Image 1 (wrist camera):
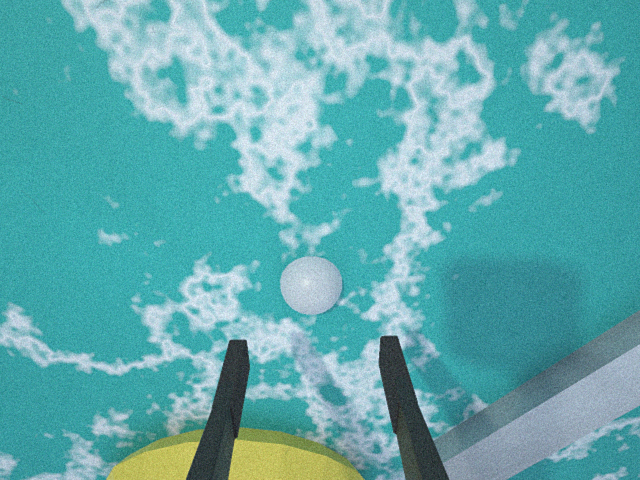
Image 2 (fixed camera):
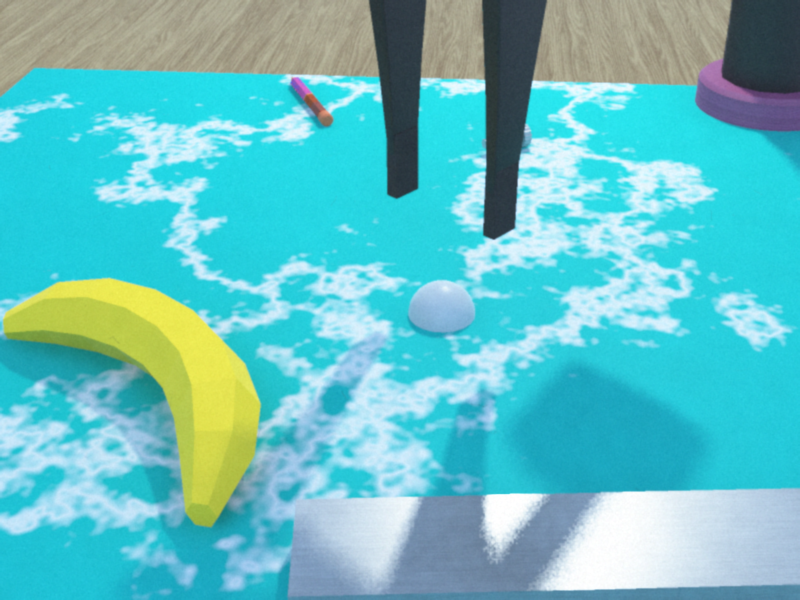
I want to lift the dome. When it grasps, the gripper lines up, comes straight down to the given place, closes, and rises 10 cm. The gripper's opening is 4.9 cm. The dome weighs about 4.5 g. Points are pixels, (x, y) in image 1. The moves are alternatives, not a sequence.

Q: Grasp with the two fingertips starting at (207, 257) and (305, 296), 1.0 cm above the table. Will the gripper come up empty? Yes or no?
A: Yes

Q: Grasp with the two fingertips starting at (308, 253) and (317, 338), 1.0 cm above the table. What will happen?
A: It slips out of the fingers as they lift.
